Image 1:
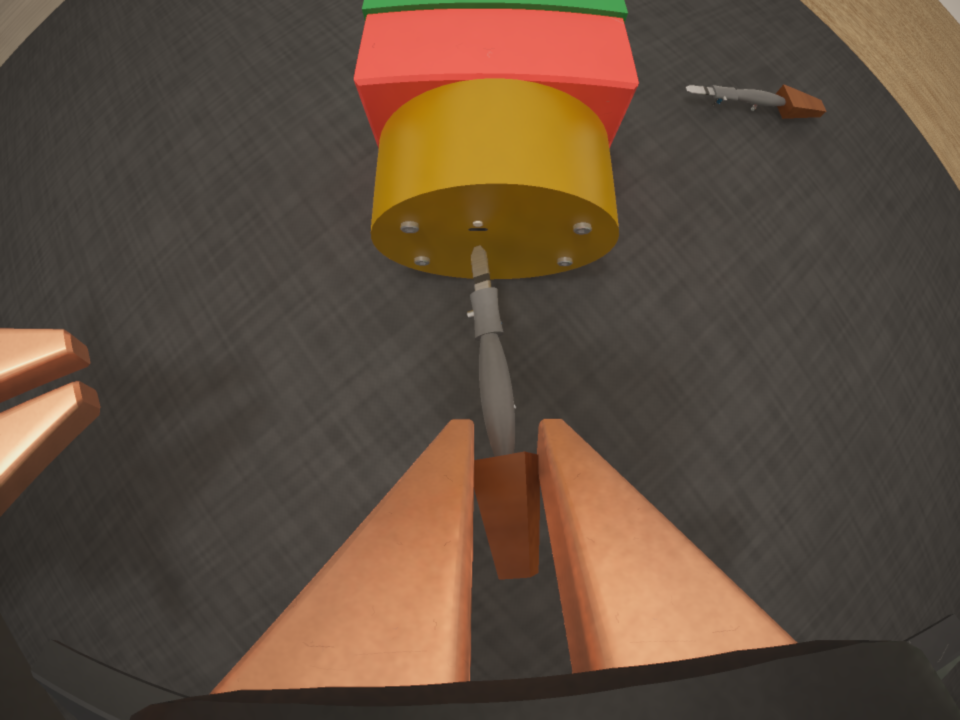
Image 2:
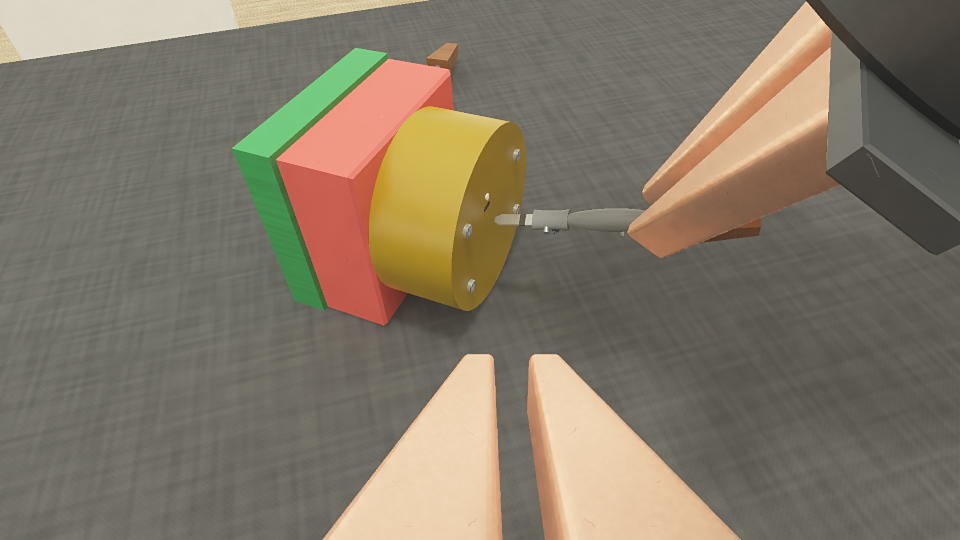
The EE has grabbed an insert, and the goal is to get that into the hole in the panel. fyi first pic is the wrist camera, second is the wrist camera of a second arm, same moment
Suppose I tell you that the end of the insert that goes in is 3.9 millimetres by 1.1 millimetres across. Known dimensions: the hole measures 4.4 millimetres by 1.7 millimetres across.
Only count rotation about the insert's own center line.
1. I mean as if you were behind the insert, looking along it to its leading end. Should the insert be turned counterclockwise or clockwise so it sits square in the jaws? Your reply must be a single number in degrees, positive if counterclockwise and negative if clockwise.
-25
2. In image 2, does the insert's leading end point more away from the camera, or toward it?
away
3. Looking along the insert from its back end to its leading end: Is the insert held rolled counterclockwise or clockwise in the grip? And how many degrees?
counterclockwise, 25°
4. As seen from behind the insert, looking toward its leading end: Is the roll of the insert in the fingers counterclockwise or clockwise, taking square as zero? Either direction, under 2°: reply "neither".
counterclockwise
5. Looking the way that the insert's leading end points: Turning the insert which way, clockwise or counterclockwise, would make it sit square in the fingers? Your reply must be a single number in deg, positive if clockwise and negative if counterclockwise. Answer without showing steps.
25
